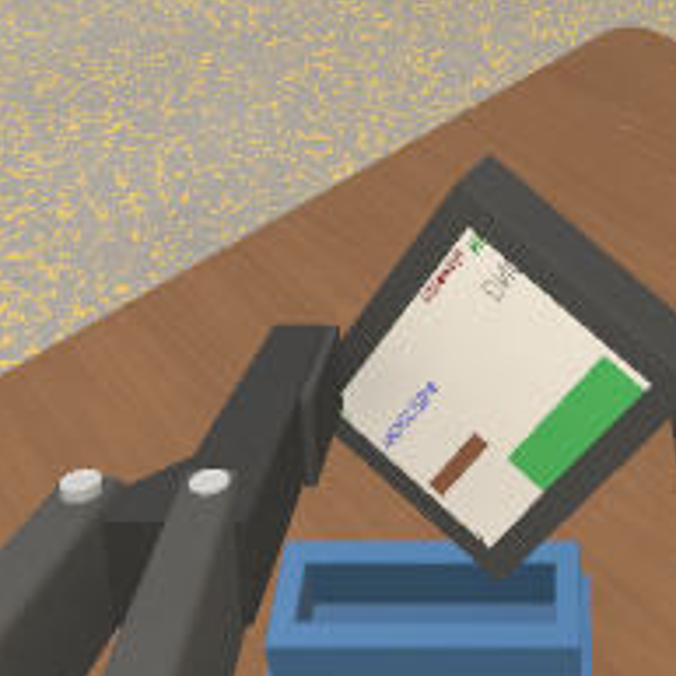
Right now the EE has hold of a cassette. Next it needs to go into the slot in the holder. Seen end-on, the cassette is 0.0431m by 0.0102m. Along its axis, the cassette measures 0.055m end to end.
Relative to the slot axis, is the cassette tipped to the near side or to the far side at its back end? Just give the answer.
near side

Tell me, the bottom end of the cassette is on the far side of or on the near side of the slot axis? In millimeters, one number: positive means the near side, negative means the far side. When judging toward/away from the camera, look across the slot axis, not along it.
-4

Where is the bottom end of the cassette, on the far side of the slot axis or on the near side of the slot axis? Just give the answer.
far side

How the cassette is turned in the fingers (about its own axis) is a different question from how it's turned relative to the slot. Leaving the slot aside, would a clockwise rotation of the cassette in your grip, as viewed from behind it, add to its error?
Yes

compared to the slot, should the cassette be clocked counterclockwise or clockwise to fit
counterclockwise

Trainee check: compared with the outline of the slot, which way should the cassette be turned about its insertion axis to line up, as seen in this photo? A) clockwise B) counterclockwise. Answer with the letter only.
B

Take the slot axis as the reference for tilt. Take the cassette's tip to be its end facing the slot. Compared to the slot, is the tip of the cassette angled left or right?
Left.

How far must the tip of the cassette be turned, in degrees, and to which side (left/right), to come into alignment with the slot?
30.2 degrees, right
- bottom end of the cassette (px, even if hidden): (411, 472)
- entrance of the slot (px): (428, 590)
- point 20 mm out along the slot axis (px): (420, 520)
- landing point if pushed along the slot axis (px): (422, 569)
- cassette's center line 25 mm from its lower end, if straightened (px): (399, 368)
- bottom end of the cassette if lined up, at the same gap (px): (417, 494)
